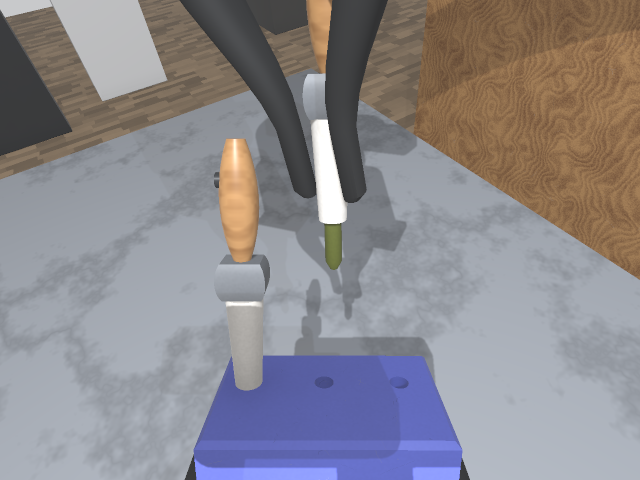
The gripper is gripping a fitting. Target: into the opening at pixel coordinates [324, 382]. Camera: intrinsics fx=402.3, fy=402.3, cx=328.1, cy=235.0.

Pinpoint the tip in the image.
[333, 267]
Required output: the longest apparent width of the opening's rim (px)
19 px
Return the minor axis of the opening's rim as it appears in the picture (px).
12 px
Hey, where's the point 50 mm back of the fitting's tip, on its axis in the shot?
[329, 64]
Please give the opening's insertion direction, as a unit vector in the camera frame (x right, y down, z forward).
[-0.01, 0.96, 0.27]
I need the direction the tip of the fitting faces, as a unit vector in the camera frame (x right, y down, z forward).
[0.02, 0.92, 0.39]
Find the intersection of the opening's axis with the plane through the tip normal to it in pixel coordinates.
[324, 281]
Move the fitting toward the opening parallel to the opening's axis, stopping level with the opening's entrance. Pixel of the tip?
[332, 362]
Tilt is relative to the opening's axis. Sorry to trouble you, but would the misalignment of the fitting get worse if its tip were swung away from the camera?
Yes
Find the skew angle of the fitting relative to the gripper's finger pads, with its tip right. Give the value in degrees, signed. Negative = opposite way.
-2
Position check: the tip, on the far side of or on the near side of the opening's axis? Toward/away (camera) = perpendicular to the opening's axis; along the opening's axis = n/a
far side
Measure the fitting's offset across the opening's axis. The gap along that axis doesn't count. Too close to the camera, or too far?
Too far.
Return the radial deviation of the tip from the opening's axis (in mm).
9 mm
